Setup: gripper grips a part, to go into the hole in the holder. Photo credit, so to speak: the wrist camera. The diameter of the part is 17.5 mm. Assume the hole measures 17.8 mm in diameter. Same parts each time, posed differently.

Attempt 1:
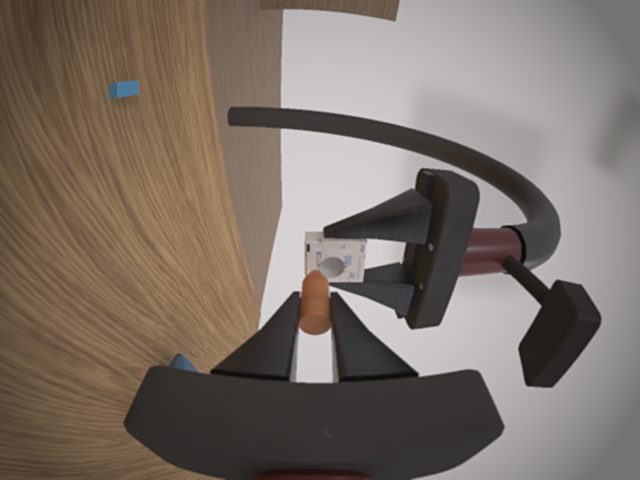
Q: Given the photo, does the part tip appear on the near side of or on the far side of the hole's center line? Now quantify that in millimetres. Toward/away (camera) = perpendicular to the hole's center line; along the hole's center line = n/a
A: 0.6 mm to the near side
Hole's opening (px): (332,267)
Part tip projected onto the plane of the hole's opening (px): (315,267)

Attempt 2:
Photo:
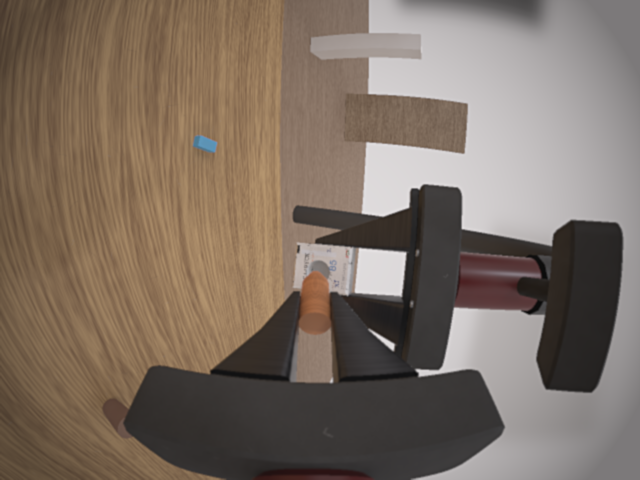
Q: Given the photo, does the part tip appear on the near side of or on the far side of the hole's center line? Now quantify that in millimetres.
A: 1.7 mm to the near side
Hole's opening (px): (317,272)
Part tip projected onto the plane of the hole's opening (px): (320,274)

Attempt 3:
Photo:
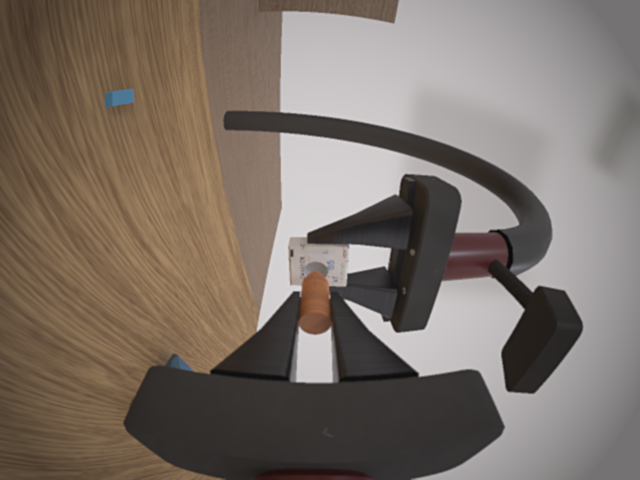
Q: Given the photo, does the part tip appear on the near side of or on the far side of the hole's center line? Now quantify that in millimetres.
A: 5.1 mm to the near side
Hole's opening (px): (315,272)
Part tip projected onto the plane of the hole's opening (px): (315,266)

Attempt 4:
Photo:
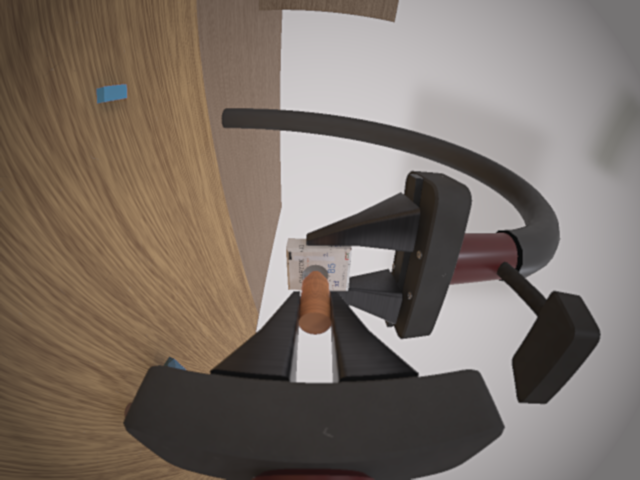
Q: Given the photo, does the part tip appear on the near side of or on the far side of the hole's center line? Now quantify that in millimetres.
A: 0.0 mm
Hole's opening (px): (315,275)
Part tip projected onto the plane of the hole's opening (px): (315,275)

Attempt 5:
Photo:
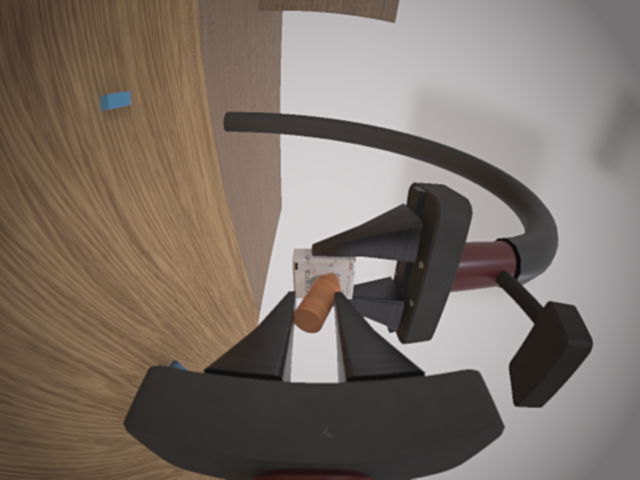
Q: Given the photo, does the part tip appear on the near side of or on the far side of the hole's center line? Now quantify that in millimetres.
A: 7.9 mm to the near side
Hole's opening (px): (320,285)
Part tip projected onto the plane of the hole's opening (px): (332,275)

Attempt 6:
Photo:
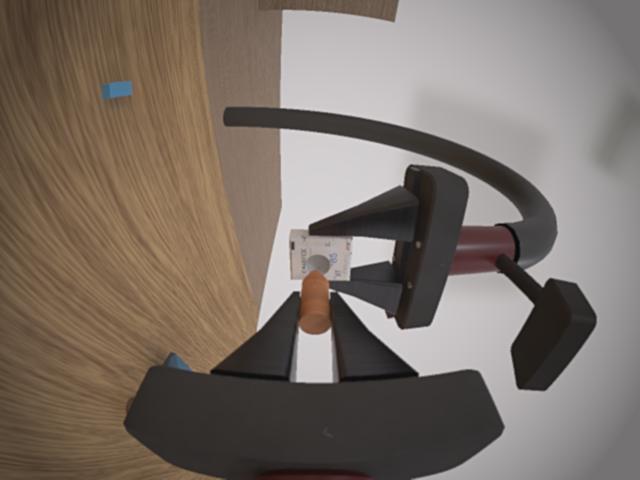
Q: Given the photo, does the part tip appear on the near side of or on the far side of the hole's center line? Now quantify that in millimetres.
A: 2.8 mm to the far side
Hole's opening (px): (317,265)
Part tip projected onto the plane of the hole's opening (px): (315,268)

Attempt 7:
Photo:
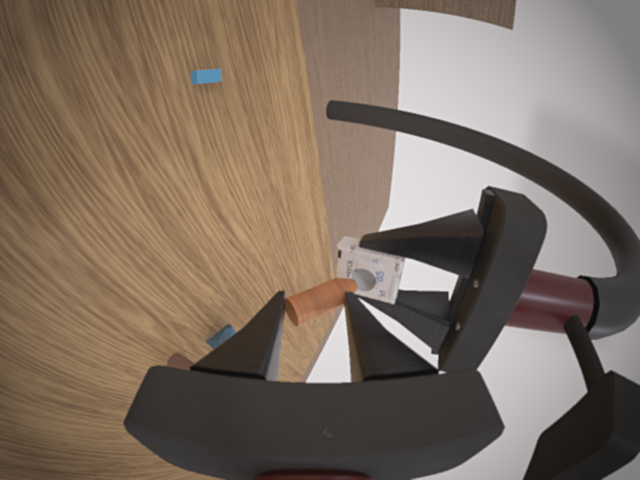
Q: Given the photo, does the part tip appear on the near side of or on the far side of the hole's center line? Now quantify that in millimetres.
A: 4.3 mm to the far side
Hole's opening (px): (362,280)
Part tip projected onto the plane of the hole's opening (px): (355,282)

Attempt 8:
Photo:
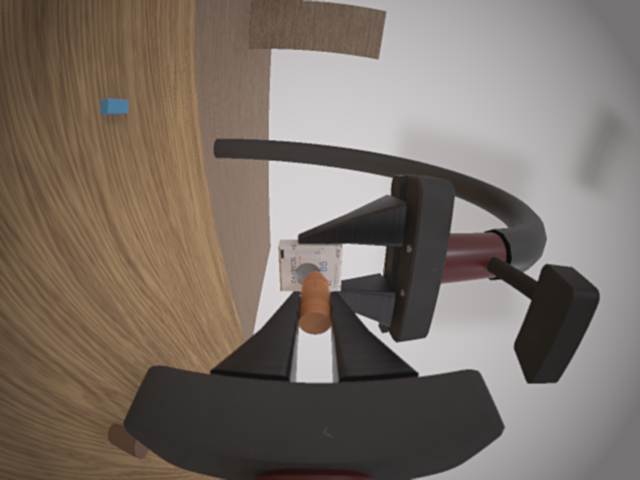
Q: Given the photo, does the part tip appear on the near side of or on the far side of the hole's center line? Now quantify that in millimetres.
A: 0.5 mm to the far side
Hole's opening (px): (307,274)
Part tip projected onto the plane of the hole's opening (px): (315,275)
